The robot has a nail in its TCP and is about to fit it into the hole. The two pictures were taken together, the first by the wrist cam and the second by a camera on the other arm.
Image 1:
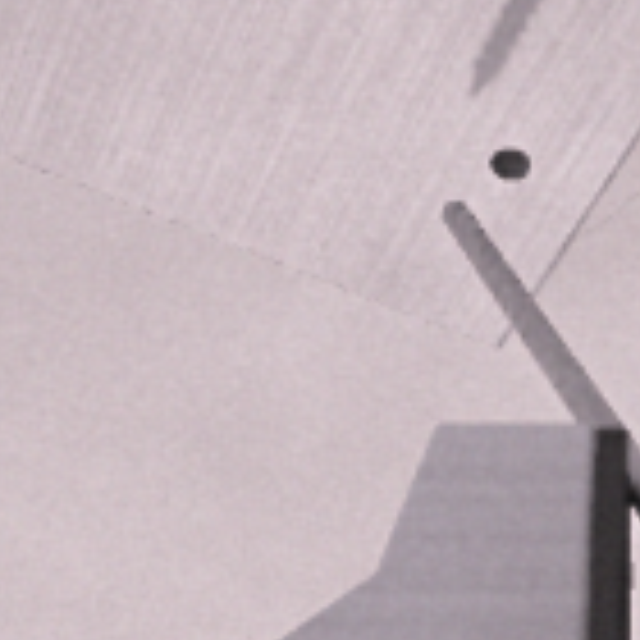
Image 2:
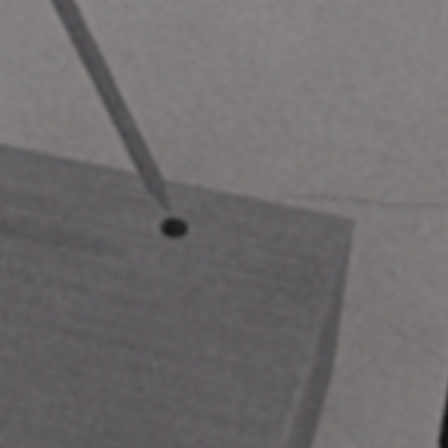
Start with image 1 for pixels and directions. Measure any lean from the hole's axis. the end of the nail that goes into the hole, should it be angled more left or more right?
right
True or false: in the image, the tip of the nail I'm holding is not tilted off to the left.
False
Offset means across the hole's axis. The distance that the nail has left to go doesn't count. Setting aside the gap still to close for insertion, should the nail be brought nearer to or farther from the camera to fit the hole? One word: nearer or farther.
farther
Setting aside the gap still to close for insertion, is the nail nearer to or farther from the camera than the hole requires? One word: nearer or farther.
nearer
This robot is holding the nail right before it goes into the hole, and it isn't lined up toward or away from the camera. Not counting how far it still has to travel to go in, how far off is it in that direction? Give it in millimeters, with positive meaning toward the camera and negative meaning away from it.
+1.1 mm
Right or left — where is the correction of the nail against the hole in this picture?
Right
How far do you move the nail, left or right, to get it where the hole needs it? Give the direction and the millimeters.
4.4 mm right
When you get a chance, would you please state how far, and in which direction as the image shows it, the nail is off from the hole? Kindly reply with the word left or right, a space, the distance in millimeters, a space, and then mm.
left 4.4 mm
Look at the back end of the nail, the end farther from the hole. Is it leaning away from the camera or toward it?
Toward it
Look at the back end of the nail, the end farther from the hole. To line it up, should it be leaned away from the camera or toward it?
Away
